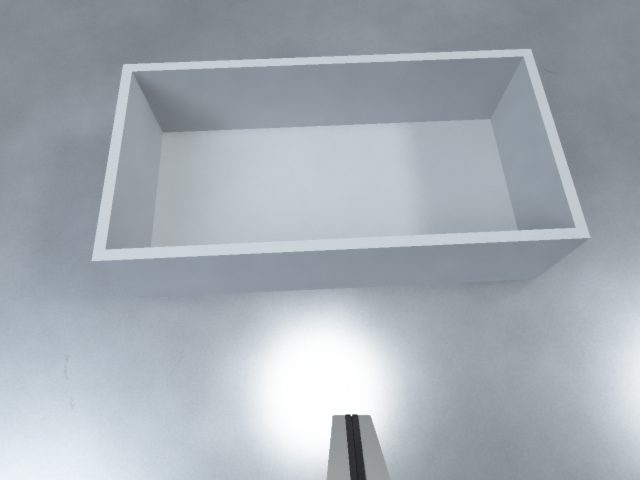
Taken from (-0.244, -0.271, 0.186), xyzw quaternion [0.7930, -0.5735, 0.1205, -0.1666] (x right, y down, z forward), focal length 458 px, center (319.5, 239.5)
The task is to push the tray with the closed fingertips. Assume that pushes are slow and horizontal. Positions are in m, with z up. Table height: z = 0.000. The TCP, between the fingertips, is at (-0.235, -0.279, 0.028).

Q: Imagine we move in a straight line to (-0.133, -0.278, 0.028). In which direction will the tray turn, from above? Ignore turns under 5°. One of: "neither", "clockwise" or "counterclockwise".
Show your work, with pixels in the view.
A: The push goes from (351, 420) to (422, 163).
In the view, it goes mostly up.
The center of mass is at (333, 181). Projected to the push's height, it's at (334, 165).
The push's line passes right of the center of mass.
Pushing up, right of the center of mass, turns it counterclockwise.
Answer: counterclockwise
